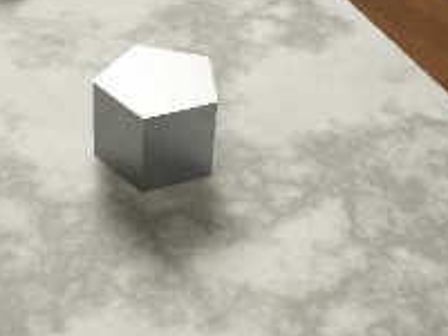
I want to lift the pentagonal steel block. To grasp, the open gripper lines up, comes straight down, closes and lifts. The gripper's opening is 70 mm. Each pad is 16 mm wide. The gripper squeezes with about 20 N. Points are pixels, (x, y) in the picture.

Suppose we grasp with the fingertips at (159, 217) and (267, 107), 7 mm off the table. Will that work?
No
